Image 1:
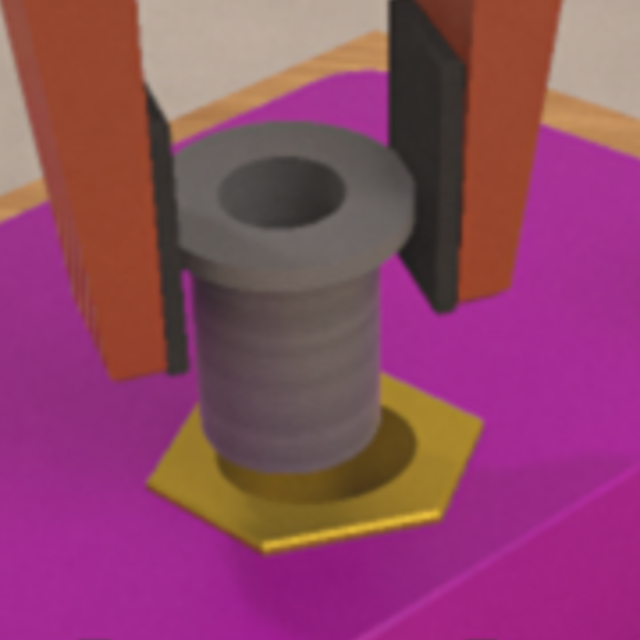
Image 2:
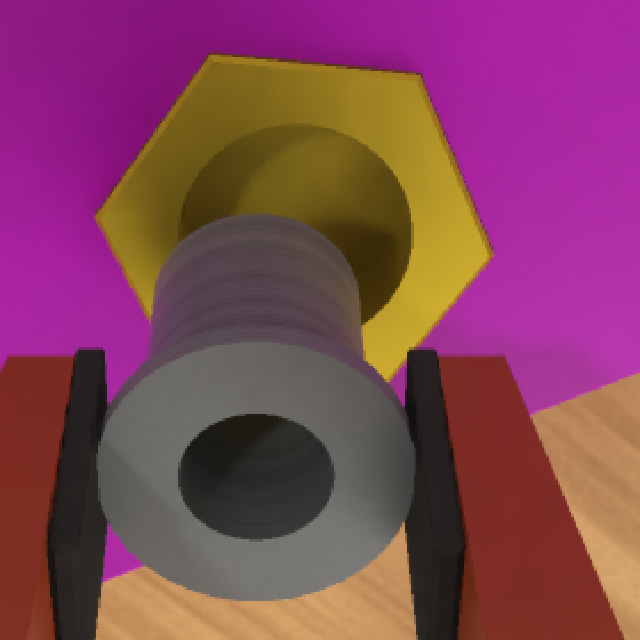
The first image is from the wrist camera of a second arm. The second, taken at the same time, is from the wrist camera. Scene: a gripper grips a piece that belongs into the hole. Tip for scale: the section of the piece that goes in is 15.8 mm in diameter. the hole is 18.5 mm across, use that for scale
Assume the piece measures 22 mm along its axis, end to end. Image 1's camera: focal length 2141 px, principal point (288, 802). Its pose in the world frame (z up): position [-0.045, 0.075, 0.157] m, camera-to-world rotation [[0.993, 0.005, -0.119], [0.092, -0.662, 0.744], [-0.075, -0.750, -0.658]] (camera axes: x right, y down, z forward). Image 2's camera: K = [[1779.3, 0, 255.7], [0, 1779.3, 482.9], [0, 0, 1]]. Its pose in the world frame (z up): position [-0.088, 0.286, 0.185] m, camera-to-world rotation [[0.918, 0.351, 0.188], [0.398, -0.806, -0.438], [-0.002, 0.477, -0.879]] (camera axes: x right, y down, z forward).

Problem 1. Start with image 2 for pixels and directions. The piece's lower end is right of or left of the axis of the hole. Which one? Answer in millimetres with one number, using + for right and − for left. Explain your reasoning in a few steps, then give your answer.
Leading end at (256, 305), hole at (295, 238)
Gap along the axis ≈ 6.0 mm
Pushed straight in, it lands at (256, 276)
Its miss has a component of 39.9 px left
Scale that way ≈ 12.64 px/mm
Offset = 39.9 / 12.64 = 3.2 mm
=> -3.2
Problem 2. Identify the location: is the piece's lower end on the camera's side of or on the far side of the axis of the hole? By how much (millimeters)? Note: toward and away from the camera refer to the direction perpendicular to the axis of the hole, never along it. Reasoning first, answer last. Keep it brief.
Image 2: leading end at (256, 305), hole at (295, 238)
Image 1: leading end at (290, 415), hole at (316, 448)
Let g be the gap along the axis, d the offset away from image 2's camera, and s the offset to the right in image 2
s ≈ -3.2 mm
In image 2 it looks 4.9 mm out along the axis: 0.35 g + 0.94 d + 0.03 s = 4.9
In image 1 it looks 3.0 mm out along the axis: 0.85 g - 0.5 d + 0.16 s = 3.0
Solving: g = 6.0 mm, d = 3.1 mm
=> 3.1 mm to the far side
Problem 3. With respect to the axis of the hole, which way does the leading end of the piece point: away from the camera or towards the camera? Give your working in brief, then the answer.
If it were straight, the piece would be seen about 23° from end-on
It's seen about 31° from end-on
Its tail end leans 31 - 23 = 8° away from the camera, so its leading end points towards the camera
=> towards
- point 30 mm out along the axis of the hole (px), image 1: (291, 133)
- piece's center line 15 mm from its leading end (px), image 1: (284, 271)
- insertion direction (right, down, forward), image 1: [0.08, 0.75, 0.66]
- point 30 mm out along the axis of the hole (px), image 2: (303, 405)
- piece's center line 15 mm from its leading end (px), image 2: (256, 415)
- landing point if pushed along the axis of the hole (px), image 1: (294, 473)
